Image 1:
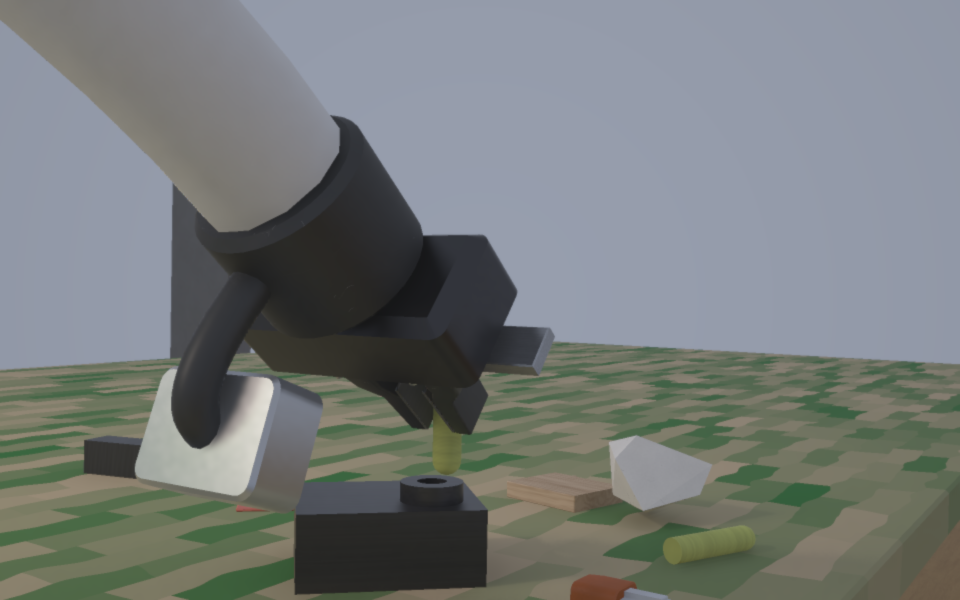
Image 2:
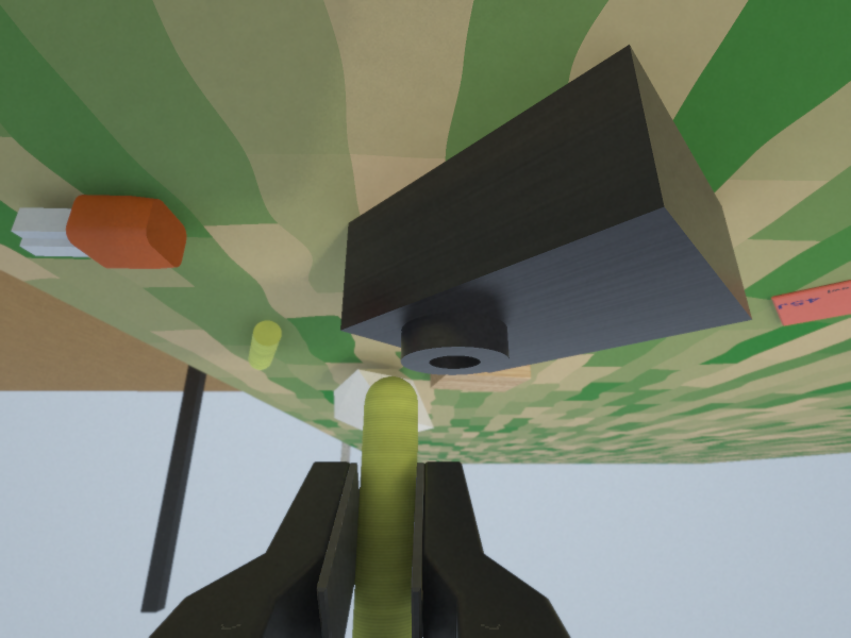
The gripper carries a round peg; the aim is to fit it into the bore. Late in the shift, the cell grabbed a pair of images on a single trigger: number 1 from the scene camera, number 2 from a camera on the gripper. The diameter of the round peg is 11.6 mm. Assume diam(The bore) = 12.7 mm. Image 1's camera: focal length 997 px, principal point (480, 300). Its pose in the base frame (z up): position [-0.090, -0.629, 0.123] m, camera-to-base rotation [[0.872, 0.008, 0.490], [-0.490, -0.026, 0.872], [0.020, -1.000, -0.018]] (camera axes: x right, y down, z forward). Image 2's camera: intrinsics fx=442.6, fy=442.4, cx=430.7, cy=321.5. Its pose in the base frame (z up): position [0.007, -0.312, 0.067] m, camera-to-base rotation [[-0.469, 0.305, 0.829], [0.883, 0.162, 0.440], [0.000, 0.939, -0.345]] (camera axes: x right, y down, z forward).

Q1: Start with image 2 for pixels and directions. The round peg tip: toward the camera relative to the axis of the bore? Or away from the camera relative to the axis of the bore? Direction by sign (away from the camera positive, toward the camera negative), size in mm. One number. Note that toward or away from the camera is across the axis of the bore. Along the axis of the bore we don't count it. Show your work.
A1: Image 2: tip at (392, 377), bore at (454, 362)
Image 1: tip at (446, 474), bore at (431, 481)
Let g be the gap along the axis, d the offset away from image 2's camera, and s the offset to the right in image 2
s ≈ -14.4 mm
In image 2 it looks 3.0 mm out along the axis: 0.97 g + 0.26 d + 0.02 s = 3.0
In image 1 it looks 5.8 mm across the axis (right is positive): 0.59 d - 0.81 s = 5.8
Solving: g = 6.1 mm, d = -9.9 mm
Answer: -9.9
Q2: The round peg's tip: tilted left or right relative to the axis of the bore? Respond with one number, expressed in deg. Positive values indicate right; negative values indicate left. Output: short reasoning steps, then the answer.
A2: Tip at (392, 377)
30 mm back along its center line: (387, 528)
If it were straight, that would be at (387, 528)
The difference has a component of 0.0 px right
At about 5.12 px/mm, that's 0.0 / 5.12 = 0.0 mm
Its tail end leans asin(0.0 / 30) = 0° that way
Answer: 0
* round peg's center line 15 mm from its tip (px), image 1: (447, 437)
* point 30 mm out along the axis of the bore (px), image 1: (433, 409)
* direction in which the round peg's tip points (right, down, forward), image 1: [-0.02, 1.00, 0.02]
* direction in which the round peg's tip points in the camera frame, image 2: [0.00, -0.94, 0.35]
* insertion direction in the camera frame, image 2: [0.00, -0.94, 0.35]
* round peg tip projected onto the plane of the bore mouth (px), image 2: (393, 350)
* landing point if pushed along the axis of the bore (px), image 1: (446, 489)
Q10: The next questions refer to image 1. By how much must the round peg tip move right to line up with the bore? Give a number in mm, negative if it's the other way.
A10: -5.9
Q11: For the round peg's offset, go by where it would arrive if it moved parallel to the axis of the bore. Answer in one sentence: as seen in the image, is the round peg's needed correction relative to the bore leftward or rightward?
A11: Its needed correction is leftward.
